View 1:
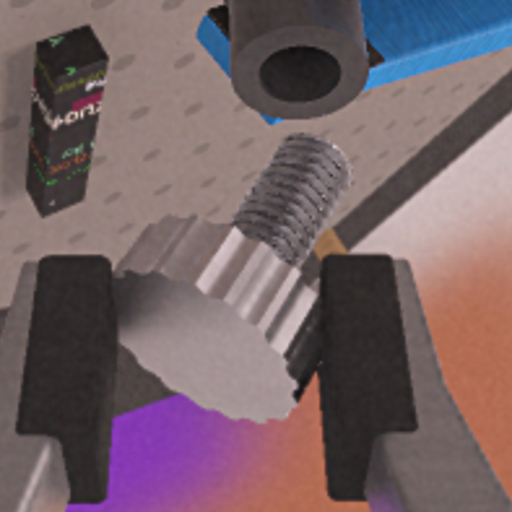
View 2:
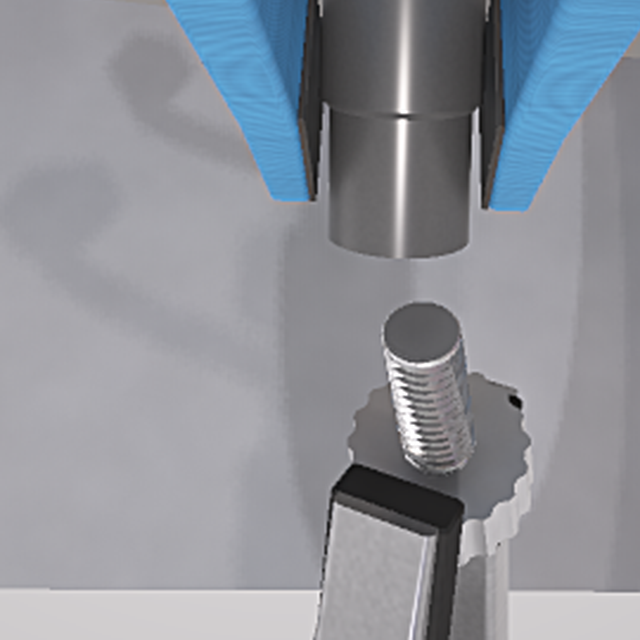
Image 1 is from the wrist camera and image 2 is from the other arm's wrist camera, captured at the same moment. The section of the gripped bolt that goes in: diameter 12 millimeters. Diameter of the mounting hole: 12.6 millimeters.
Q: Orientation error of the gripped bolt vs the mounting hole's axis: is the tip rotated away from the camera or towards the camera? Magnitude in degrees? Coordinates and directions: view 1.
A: Away, 6°
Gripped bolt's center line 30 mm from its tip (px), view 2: (439, 456)
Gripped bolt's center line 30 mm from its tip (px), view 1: (218, 315)
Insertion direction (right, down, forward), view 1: [-0.01, -0.76, 0.65]
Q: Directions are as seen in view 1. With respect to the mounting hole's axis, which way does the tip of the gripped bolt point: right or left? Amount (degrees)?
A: Right, 29°
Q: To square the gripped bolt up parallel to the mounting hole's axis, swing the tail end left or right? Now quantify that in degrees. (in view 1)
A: Right, 29°
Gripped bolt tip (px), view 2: (420, 331)
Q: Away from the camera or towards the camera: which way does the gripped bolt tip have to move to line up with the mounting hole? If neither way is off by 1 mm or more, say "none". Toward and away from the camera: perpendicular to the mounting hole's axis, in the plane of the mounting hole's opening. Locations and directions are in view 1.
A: Towards
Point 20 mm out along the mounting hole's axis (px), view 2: (394, 366)
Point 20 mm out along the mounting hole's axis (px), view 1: (307, 180)
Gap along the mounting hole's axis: 12.9 mm
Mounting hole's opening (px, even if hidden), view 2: (397, 235)
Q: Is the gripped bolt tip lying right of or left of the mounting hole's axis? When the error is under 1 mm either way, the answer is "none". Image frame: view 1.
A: Right
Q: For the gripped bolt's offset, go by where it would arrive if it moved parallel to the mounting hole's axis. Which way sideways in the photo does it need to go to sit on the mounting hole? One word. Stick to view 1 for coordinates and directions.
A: left
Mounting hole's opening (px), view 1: (299, 75)
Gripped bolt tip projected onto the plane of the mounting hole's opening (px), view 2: (423, 244)
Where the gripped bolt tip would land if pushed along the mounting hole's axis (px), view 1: (312, 95)
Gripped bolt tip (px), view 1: (317, 161)
